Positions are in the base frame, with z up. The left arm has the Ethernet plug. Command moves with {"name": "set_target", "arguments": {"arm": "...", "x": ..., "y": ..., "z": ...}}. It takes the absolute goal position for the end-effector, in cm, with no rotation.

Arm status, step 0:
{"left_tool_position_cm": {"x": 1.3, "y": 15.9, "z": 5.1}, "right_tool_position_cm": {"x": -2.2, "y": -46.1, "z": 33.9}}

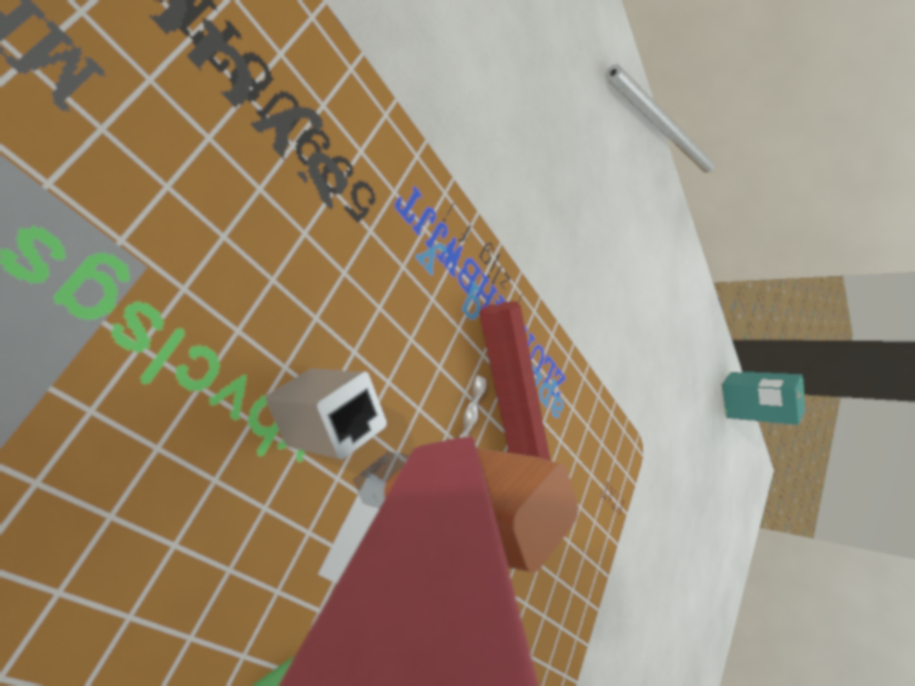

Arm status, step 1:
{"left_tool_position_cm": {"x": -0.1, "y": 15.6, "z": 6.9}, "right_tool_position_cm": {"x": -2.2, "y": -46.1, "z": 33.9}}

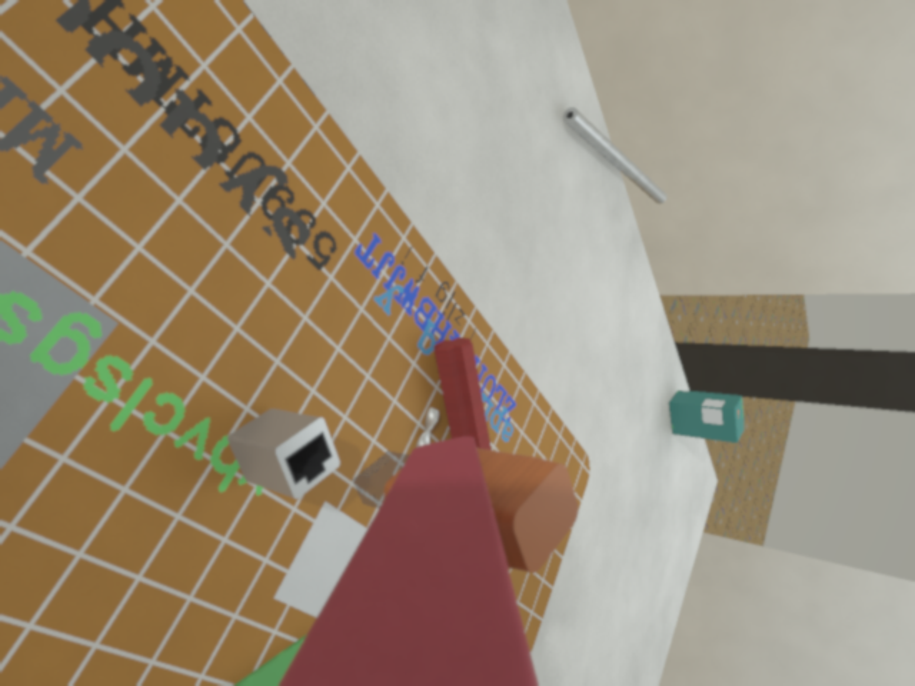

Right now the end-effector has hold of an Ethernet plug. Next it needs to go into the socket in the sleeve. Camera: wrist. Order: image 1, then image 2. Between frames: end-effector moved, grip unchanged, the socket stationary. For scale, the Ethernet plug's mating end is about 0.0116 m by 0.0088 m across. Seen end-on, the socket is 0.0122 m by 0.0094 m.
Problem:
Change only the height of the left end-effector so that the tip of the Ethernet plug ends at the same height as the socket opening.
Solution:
{"name": "set_target", "arguments": {"arm": "left", "x": -0.1, "y": 15.6, "z": 4.4}}
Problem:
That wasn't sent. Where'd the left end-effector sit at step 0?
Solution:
{"x": 1.3, "y": 15.9, "z": 5.1}
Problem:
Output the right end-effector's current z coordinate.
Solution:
33.9 cm
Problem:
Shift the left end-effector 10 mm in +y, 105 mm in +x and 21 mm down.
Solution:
{"name": "set_target", "arguments": {"arm": "left", "x": 10.4, "y": 16.6, "z": 4.8}}
